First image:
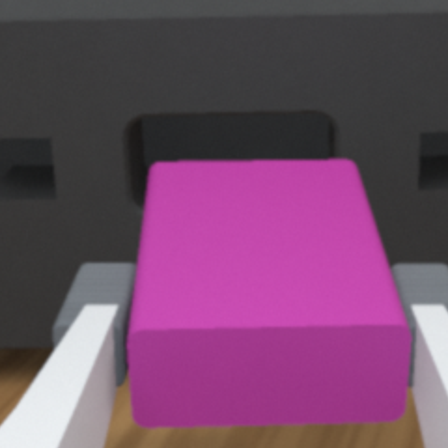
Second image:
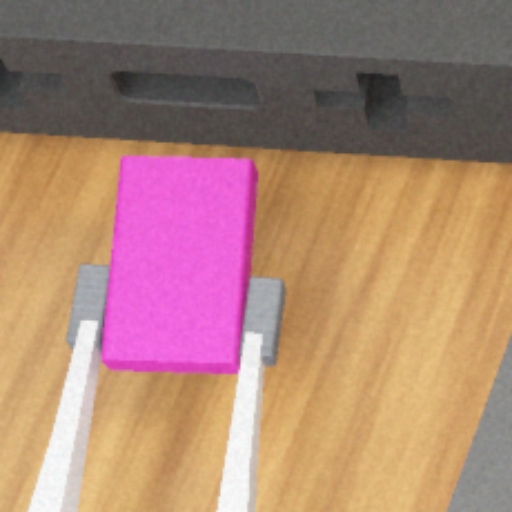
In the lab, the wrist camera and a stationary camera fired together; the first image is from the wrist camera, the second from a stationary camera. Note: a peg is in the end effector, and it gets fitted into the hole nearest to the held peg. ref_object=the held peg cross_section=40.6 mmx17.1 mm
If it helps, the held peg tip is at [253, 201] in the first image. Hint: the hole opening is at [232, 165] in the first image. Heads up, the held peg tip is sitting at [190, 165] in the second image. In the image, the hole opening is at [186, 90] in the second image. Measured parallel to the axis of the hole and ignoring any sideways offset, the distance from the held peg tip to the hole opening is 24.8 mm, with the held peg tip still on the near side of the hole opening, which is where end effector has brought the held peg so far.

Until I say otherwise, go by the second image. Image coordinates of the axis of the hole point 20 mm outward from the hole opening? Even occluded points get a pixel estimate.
[176, 149]
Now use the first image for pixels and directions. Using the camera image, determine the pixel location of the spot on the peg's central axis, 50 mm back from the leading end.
[265, 332]
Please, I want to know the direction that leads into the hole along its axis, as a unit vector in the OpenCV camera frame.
[-0.01, -0.36, 0.93]
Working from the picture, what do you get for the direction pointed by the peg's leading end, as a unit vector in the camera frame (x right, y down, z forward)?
[-0.05, -0.46, 0.88]
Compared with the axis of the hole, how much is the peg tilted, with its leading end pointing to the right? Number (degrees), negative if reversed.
-3.2
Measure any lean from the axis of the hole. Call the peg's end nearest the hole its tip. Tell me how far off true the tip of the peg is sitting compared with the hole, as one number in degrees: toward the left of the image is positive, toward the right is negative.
3.2°
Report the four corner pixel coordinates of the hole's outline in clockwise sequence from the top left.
[125, 118], [335, 114], [335, 210], [132, 214]
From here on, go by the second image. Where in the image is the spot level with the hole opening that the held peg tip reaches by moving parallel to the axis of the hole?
[201, 92]
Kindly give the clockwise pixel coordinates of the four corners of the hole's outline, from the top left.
[108, 71], [252, 80], [262, 109], [121, 100]
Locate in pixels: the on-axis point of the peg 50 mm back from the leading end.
[176, 325]
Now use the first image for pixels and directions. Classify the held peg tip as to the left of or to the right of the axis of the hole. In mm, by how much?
Right, 5 mm
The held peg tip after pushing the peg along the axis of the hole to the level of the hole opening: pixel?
[254, 166]
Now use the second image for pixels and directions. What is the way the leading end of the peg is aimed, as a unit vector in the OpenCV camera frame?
[0.03, -0.94, 0.35]
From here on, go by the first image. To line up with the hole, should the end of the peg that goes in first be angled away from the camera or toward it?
away
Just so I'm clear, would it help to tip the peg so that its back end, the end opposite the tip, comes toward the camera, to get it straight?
Yes
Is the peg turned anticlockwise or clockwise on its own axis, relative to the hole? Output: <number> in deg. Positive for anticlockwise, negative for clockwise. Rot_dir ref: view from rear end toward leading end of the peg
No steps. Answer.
-1.4
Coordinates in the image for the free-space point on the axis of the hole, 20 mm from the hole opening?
[229, 192]
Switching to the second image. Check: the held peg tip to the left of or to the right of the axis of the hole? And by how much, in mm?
Right, 5 mm
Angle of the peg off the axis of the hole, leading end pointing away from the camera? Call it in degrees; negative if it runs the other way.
-5.5
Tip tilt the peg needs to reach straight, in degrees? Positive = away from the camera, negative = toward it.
+5.5°
